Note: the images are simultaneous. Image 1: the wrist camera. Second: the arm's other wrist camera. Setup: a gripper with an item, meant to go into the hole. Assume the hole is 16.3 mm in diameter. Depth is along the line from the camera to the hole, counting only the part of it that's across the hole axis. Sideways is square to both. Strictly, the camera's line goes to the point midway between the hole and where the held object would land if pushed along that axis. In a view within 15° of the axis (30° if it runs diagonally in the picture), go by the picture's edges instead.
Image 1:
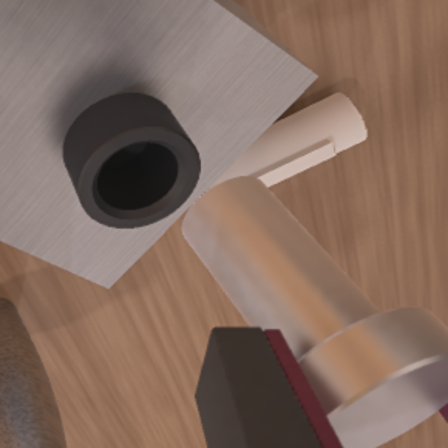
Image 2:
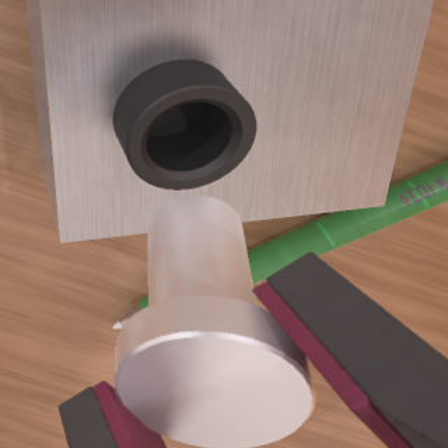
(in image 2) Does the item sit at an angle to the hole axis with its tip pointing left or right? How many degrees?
right, 12°

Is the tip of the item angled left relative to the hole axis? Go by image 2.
no

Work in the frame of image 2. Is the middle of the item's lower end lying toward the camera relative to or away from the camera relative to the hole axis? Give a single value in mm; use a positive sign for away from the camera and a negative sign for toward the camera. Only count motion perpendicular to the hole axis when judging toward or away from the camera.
6.6

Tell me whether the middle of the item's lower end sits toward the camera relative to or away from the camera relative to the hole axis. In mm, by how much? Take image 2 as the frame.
away, 6.6 mm

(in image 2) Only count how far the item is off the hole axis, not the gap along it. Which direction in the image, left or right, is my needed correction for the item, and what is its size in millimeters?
Right, 7.5 mm

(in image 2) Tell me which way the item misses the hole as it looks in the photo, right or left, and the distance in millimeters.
Left, 7.5 millimeters
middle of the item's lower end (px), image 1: (223, 211)
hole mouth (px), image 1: (139, 181)
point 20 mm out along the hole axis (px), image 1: (176, 248)
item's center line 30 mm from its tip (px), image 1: (340, 353)
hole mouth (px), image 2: (190, 141)
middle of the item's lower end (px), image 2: (193, 229)
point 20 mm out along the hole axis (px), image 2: (225, 195)
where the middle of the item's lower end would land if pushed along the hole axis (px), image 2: (167, 181)
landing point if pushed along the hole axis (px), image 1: (187, 156)
